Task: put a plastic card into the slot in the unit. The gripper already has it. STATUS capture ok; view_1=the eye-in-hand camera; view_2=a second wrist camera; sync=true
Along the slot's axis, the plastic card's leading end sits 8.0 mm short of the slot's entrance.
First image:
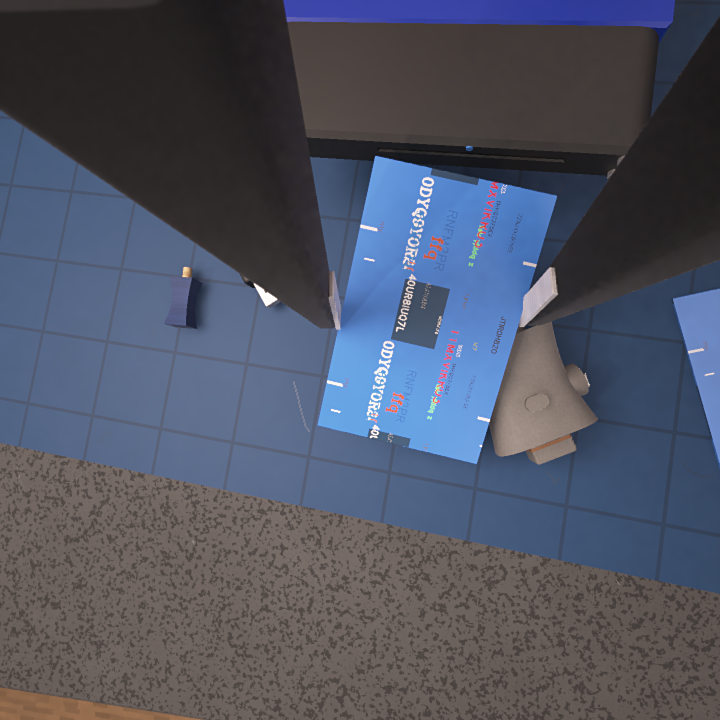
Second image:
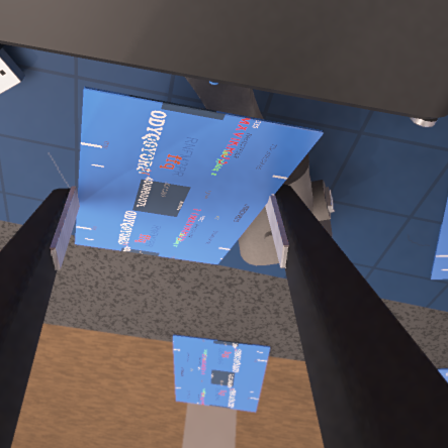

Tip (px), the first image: (465, 175)
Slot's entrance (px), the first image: (468, 154)
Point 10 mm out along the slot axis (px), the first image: (464, 186)
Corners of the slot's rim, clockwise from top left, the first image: (382, 148), (560, 159), (559, 161), (382, 150)
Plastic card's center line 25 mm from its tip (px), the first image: (443, 261)
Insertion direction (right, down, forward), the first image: [0.14, -0.99, 0.06]
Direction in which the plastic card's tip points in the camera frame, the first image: [0.22, -0.95, -0.22]
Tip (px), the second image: (207, 110)
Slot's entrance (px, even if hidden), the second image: (215, 71)
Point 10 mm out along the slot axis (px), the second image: (207, 110)
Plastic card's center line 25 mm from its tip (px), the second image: (182, 169)
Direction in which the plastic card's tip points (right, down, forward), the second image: [0.19, -0.49, -0.85]
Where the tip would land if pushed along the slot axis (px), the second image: (214, 78)
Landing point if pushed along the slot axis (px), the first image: (469, 149)
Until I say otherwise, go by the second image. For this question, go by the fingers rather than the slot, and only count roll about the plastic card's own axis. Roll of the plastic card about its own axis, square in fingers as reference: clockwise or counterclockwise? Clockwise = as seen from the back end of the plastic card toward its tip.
Counterclockwise
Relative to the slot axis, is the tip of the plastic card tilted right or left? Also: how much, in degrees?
7° right
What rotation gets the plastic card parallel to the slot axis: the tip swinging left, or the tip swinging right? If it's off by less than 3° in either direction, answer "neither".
Left
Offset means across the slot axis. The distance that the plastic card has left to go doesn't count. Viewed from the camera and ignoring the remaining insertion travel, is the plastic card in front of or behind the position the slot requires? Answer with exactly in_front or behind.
in_front
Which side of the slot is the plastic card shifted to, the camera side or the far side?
The camera side, 3.0 mm.
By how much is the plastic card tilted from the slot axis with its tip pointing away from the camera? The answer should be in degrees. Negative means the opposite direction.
-15
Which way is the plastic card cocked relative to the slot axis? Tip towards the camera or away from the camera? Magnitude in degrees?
15° towards
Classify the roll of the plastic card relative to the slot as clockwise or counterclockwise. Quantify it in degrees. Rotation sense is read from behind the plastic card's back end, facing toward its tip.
7° clockwise
